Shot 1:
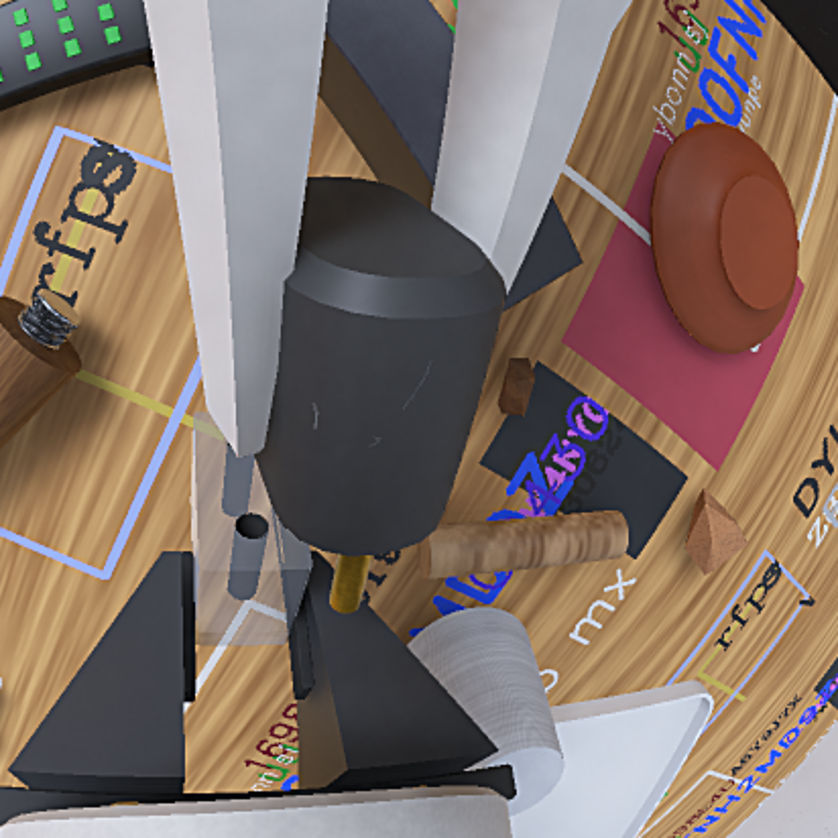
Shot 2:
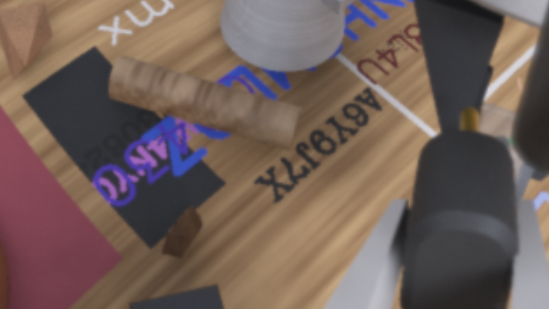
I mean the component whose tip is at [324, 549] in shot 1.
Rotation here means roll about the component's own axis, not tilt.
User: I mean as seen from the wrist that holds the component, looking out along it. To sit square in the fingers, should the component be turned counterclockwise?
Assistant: Yes
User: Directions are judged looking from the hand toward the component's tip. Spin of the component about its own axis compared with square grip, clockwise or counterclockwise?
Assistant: Clockwise
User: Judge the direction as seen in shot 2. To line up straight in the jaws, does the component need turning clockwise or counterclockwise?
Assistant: Counterclockwise
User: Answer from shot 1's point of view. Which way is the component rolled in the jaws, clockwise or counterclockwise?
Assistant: Clockwise
